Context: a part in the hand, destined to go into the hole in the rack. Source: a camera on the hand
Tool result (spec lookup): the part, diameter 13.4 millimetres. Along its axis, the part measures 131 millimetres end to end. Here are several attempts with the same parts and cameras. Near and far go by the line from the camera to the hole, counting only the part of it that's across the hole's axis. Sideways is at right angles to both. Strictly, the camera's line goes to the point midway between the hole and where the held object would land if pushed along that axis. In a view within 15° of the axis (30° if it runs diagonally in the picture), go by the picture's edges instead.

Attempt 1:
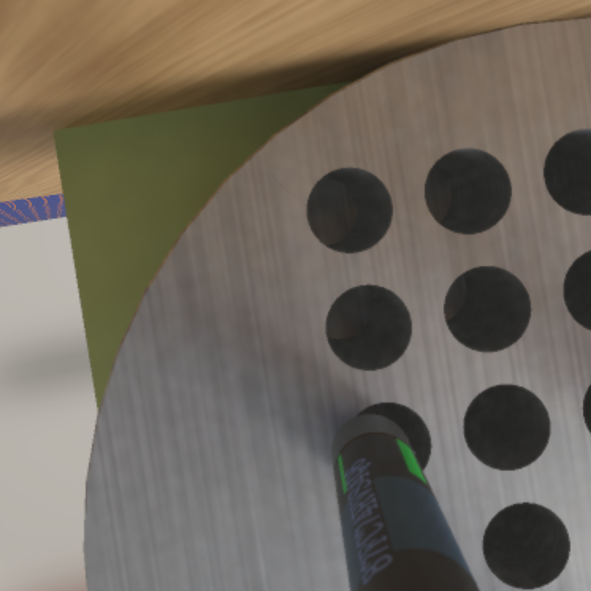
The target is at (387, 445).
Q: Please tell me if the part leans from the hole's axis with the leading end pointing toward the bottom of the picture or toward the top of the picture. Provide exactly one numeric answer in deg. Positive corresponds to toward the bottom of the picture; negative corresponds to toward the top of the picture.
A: -1
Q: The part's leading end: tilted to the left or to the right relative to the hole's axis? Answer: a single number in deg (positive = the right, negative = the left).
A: +5
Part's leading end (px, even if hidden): (370, 451)
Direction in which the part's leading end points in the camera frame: [0.12, -0.01, 0.99]

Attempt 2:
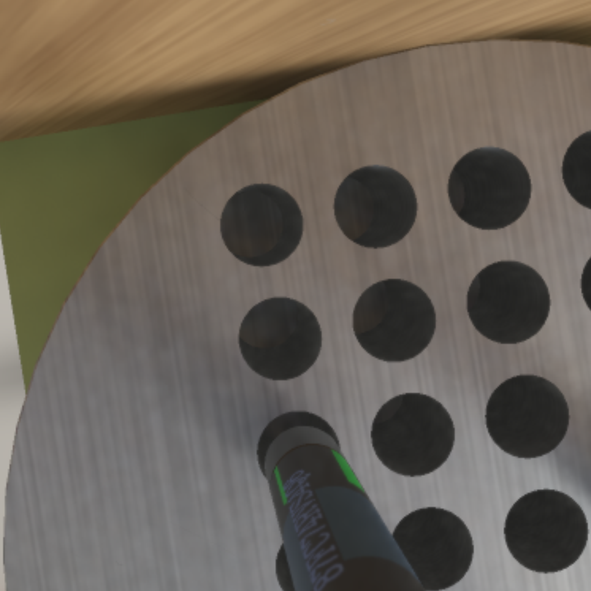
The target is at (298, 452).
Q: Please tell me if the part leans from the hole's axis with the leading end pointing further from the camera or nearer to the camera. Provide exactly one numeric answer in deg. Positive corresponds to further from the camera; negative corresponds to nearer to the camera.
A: 0
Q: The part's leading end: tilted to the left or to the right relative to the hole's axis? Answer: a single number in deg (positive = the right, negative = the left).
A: 0
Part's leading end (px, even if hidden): (303, 463)
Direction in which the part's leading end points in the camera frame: [0.01, 0.01, 1.00]

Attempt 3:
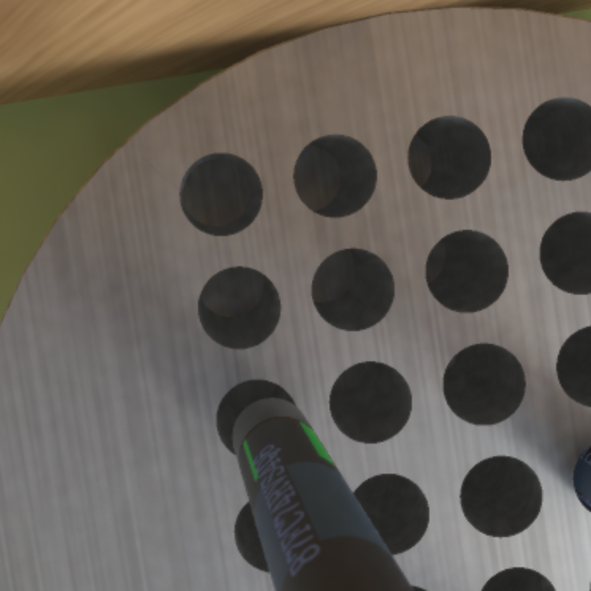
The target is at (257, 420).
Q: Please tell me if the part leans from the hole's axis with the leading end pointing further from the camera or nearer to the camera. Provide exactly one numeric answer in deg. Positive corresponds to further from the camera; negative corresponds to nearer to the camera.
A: -1
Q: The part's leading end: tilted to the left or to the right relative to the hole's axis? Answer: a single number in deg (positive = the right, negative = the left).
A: -3
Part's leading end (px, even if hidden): (270, 434)
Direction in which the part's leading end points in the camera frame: [-0.04, -0.04, 1.00]

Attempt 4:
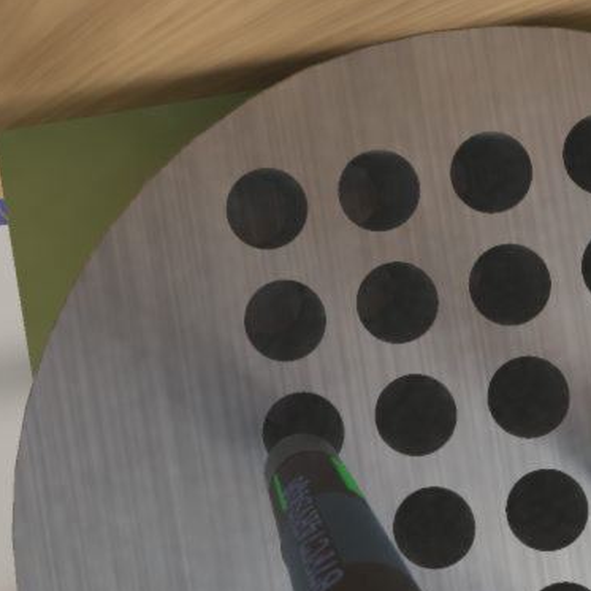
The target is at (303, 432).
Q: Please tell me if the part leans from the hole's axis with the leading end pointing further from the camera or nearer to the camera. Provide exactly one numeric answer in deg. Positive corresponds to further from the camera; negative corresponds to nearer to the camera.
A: +1
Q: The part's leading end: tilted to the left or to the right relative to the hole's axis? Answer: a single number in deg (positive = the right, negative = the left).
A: 0
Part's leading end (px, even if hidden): (302, 471)
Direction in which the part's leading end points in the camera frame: [0.01, 0.02, 1.00]

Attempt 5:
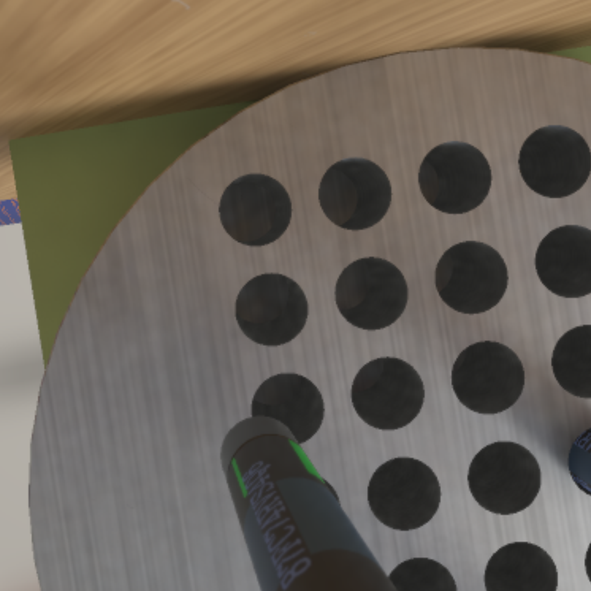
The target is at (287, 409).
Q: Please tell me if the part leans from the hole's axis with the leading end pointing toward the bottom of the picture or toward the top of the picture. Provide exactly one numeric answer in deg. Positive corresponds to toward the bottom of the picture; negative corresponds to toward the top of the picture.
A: -1
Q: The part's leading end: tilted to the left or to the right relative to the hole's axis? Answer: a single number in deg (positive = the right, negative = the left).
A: -4
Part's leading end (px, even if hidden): (258, 453)
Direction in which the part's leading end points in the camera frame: [-0.06, -0.01, 1.00]

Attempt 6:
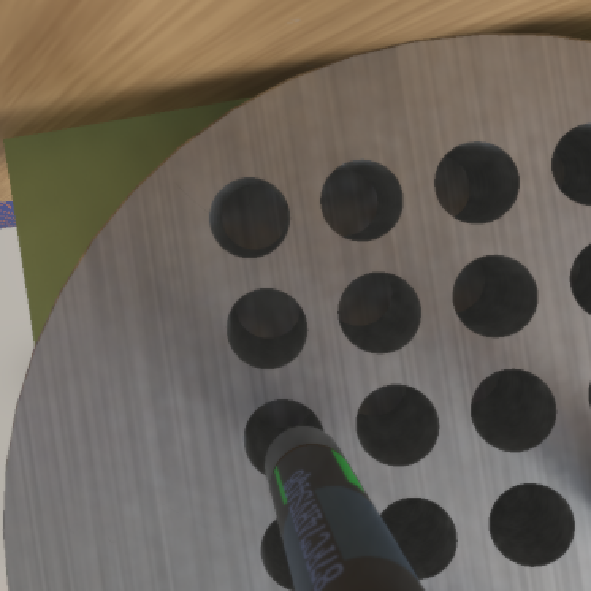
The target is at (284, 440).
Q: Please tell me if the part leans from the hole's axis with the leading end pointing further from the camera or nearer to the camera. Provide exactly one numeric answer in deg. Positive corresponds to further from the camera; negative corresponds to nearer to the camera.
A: 0
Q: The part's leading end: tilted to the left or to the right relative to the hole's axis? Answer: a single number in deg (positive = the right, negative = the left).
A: -5
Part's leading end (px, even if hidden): (303, 463)
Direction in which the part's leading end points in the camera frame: [0.01, 0.01, 1.00]

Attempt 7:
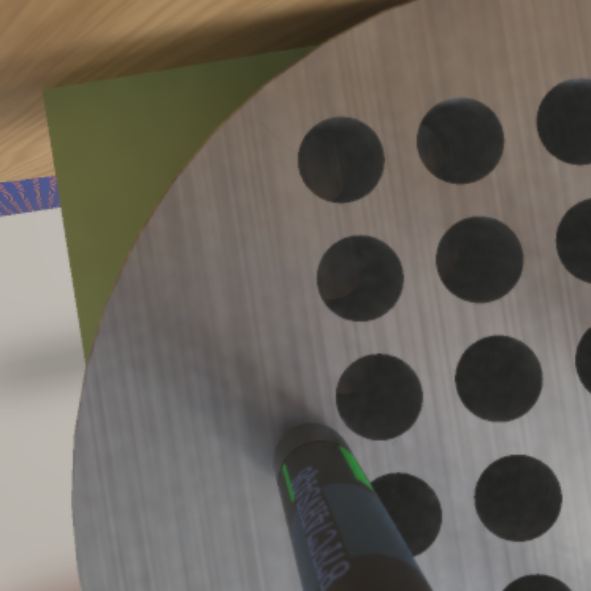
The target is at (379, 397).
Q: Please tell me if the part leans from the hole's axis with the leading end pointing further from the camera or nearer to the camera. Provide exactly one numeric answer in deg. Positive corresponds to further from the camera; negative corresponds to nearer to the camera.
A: 0
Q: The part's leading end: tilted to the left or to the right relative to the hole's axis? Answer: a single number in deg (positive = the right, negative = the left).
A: 0
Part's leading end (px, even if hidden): (311, 460)
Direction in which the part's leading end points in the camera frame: [0.02, 0.00, 1.00]
